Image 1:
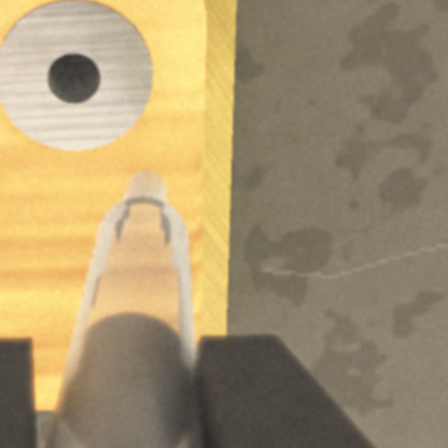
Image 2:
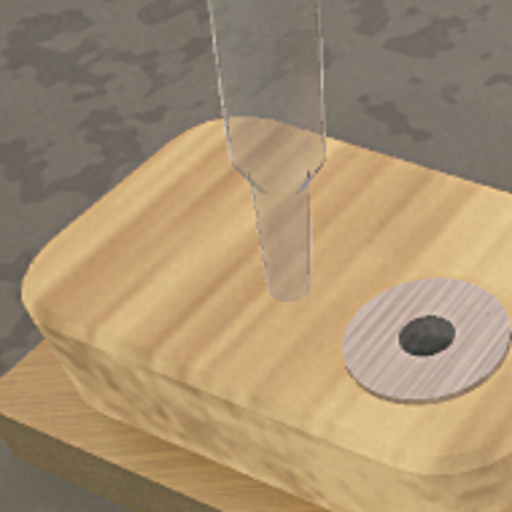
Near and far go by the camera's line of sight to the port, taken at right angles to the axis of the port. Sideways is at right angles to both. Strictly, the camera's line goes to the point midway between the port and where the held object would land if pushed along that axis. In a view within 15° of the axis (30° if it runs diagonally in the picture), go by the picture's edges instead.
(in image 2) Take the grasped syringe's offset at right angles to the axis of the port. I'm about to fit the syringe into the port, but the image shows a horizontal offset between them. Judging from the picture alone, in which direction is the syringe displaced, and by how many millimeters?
Left, 13.0 mm.
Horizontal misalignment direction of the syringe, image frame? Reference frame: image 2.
left
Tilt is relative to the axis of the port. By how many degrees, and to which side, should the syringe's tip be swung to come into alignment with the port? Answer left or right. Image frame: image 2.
10.7 degrees, right
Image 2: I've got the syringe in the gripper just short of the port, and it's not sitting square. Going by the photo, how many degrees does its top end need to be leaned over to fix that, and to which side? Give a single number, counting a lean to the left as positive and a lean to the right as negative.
10.7°
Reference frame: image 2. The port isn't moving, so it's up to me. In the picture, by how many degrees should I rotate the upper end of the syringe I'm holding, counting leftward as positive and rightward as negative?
10.7°
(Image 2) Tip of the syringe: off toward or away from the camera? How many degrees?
Away, 6.4°
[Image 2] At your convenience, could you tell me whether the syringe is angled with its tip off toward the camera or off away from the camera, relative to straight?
Away
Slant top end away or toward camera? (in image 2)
away
